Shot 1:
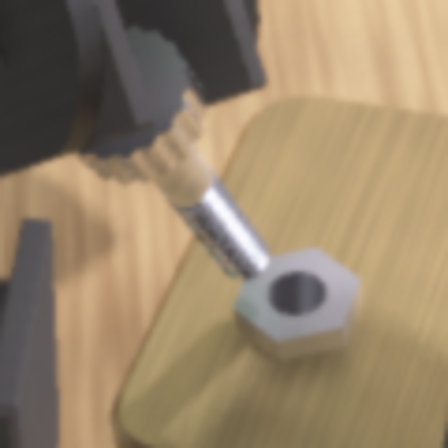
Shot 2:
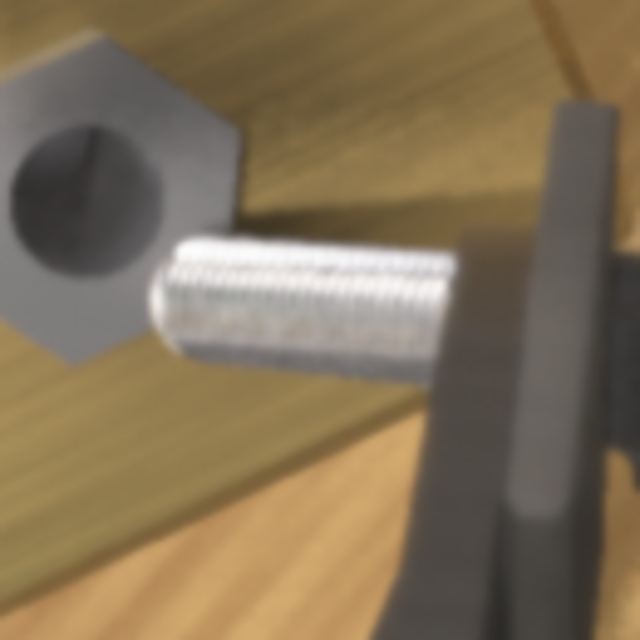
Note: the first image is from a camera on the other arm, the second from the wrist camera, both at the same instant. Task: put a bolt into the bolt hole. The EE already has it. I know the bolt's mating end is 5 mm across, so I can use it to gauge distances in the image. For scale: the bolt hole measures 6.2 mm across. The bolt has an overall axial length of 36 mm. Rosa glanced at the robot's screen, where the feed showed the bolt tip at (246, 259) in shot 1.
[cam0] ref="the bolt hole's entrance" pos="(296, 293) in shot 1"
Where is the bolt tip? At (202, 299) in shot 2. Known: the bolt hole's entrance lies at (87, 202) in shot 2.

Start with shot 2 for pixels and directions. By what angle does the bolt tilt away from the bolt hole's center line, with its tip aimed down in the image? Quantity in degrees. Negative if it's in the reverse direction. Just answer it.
5
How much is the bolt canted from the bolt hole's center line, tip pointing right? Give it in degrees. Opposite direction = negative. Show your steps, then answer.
Tip at (202, 299)
20 mm back along its center line: (517, 326)
If it were straight, that would be at (299, 400)
The difference has a component of 230.4 px right
At about 28.42 px/mm, that's 230.4 / 28.42 = 8.1 mm
Its back end leans asin(8.1 / 20) = 24° that way, so its tip points left
So: -24
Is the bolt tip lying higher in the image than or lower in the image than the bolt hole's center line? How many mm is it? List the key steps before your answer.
Tip at (202, 299), bolt hole at (87, 202)
Gap along the axis ≈ 6.0 mm
Pushed straight in, it lands at (178, 273)
Its miss has a component of 75.3 px down in the image
Scale that way ≈ 24.69 px/mm
Offset = 75.3 / 24.69 = 3.0 mm
So: Lower, 3.0 mm
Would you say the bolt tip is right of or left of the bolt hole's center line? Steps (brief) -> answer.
Tip at (202, 299), bolt hole at (87, 202)
Gap along the axis ≈ 6.0 mm
Pushed straight in, it lands at (178, 273)
Its miss has a component of 88.2 px right
Scale that way ≈ 25.15 px/mm
Offset = 88.2 / 25.15 = 3.5 mm
So: Right
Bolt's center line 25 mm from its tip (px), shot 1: (164, 152)
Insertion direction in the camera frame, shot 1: [0.08, 0.68, 0.73]
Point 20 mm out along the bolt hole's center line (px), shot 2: (166, 288)
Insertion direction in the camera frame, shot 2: [-0.31, -0.17, 0.93]
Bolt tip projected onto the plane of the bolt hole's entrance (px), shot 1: (251, 300)
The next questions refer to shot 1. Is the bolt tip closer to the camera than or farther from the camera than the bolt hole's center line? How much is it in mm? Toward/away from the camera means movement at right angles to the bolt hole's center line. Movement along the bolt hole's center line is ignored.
Closer, 0.3 mm
